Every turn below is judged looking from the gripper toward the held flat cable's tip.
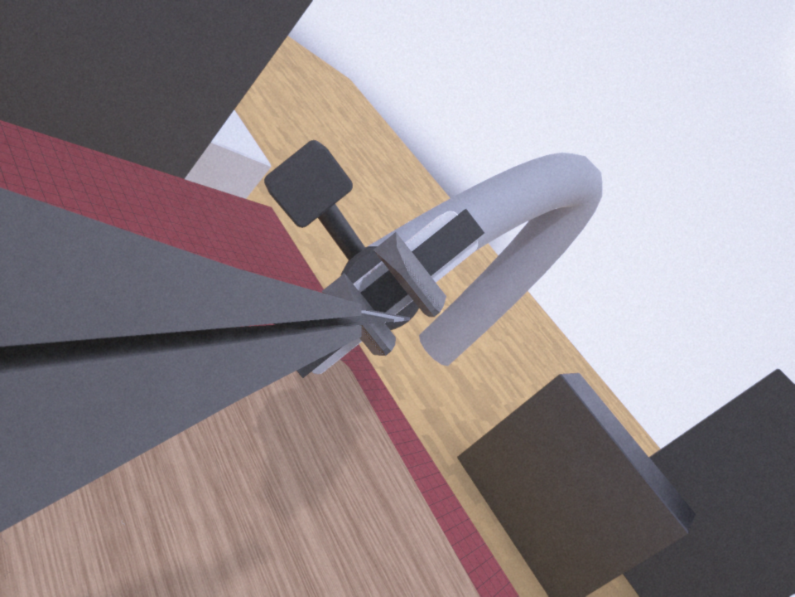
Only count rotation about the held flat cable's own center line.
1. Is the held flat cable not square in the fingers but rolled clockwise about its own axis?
yes
